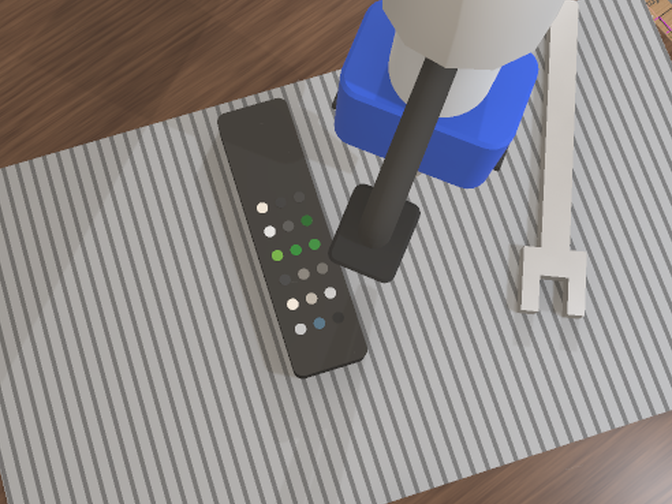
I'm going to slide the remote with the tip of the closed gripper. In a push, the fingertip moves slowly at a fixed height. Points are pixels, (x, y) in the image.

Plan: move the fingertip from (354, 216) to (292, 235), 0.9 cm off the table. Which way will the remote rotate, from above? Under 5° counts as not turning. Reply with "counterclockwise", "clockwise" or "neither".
neither
